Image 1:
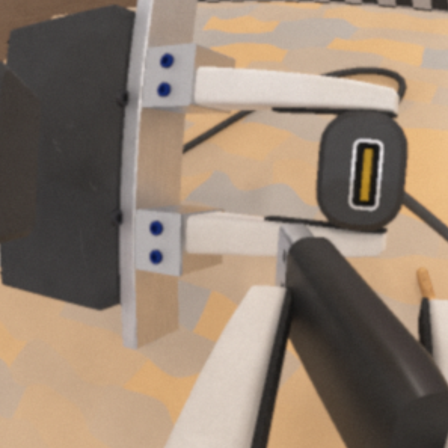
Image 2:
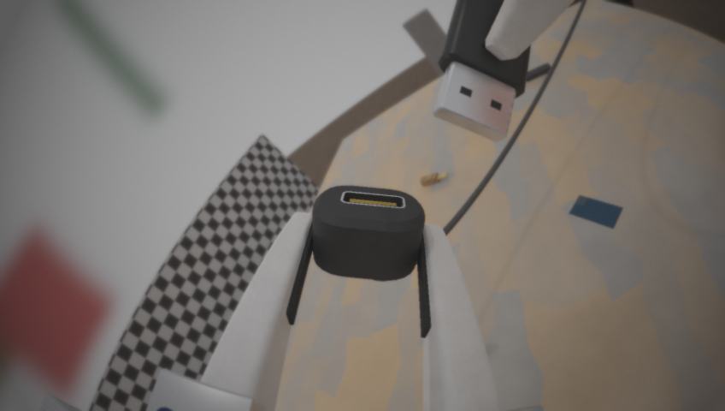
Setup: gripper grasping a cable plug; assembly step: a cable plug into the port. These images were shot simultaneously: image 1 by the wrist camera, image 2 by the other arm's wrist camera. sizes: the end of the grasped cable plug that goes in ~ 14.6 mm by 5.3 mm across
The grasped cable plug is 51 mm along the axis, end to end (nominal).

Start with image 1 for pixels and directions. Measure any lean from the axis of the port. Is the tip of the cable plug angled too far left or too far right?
Too far left
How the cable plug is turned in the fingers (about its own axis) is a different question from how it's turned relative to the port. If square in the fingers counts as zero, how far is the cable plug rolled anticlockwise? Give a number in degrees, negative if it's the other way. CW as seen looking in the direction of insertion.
-4
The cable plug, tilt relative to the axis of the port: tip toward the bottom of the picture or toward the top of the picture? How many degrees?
Up, 15 deg
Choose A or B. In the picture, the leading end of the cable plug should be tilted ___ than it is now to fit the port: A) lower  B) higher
A
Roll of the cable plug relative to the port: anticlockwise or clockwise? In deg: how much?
Clockwise, 1 deg
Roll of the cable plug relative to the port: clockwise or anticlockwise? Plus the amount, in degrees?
Clockwise, 1 deg
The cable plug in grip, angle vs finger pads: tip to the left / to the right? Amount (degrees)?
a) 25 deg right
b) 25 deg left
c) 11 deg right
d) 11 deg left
b
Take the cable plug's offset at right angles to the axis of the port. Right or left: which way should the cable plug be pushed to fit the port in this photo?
It should be pushed to the right.
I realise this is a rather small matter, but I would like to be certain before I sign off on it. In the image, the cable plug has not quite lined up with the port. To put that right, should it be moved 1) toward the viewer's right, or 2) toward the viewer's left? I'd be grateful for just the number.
1
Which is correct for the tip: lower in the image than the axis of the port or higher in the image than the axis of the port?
Lower
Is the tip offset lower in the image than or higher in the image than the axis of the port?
Lower
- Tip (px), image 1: (289, 260)
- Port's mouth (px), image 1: (366, 174)
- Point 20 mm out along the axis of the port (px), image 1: (358, 175)
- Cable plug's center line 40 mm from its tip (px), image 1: (377, 392)
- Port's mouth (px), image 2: (373, 199)
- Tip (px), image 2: (470, 126)
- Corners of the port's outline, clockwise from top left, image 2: (345, 192), (402, 197), (403, 207), (342, 201)
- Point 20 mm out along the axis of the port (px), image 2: (381, 119)
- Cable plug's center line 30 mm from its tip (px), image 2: (494, 14)
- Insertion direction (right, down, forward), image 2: [-0.08, 0.88, 0.46]
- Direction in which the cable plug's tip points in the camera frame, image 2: [-0.32, 0.95, -0.03]
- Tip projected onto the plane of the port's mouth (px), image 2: (447, 230)
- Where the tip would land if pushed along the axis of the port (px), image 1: (311, 242)
